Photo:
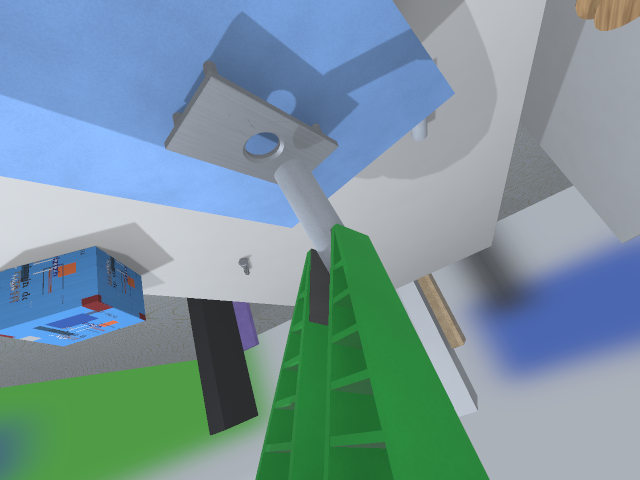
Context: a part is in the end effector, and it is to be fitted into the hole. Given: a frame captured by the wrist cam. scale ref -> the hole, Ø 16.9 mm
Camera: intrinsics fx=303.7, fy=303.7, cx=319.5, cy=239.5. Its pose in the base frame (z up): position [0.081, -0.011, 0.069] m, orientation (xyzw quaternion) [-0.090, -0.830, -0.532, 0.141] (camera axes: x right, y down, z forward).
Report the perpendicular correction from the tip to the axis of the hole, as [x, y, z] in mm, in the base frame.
[8.7, -5.1, 0.0]

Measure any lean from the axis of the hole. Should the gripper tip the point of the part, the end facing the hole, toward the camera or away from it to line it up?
Away from it

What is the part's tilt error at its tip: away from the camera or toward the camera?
The tip is off by 10° toward the camera.

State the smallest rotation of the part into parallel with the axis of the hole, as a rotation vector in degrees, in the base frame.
[9, 10, 0]

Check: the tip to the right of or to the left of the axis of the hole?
Right

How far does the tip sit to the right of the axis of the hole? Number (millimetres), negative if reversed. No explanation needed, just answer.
+8.1

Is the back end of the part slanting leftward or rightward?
It slants rightward.

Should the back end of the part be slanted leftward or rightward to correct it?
It should be slanted leftward.

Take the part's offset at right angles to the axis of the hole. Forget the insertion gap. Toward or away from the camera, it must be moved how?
Toward the camera

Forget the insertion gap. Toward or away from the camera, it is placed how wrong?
Too far away from the camera

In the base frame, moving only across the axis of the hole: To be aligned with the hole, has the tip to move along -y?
Yes
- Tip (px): (289, 169)
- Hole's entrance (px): (263, 148)
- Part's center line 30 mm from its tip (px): (320, 221)
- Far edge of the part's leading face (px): (291, 177)
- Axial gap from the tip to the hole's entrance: 12.1 mm
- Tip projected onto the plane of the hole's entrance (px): (282, 150)
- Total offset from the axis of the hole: 10.1 mm
